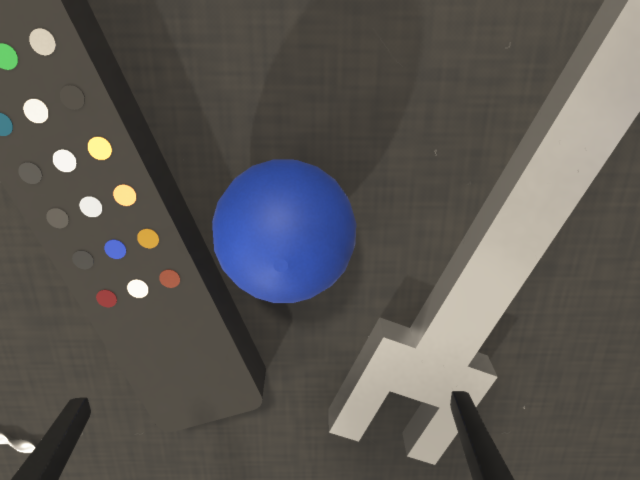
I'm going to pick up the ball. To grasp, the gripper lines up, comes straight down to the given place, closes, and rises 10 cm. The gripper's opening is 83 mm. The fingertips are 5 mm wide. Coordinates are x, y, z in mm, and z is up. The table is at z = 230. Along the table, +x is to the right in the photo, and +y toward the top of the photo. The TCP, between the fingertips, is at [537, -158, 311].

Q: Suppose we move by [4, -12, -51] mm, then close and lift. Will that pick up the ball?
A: No.

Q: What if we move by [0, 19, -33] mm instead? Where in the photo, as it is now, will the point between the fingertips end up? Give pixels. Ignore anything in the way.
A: [276, 259]

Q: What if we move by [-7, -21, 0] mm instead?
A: [243, 467]

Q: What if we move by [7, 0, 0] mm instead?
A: [301, 401]
